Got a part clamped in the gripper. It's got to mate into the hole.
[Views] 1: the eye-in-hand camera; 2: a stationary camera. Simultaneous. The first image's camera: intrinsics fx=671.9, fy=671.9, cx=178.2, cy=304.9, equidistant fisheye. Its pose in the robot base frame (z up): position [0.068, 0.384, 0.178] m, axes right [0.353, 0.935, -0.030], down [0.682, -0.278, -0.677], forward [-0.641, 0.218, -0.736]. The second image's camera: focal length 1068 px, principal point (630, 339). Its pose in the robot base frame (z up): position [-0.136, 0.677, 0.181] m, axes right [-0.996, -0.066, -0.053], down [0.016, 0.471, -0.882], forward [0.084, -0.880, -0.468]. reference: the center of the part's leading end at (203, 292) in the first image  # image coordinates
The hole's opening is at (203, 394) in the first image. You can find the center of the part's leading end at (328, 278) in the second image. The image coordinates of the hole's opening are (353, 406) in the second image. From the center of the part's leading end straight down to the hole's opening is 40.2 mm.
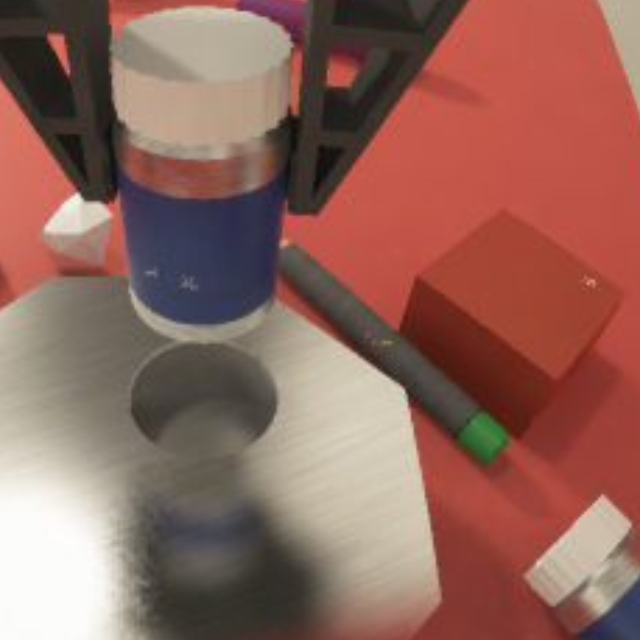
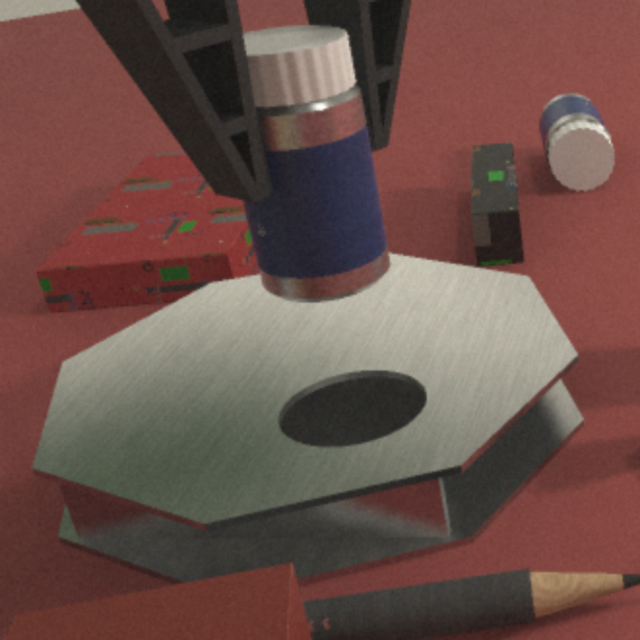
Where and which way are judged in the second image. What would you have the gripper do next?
It's lined up and straight, so slide it straight in.
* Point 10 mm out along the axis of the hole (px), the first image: (203, 372)
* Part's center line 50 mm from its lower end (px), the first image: (201, 104)
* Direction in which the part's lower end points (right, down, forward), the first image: [0.03, 0.68, 0.74]
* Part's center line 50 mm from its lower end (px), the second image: (290, 93)
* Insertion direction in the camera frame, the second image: [0.05, 0.88, 0.47]
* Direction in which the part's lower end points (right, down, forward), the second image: [0.05, 0.88, 0.47]
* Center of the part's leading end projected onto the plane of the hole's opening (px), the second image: (354, 406)
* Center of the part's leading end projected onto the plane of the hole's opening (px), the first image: (203, 392)
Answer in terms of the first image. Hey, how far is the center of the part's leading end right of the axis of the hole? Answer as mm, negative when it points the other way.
0.0
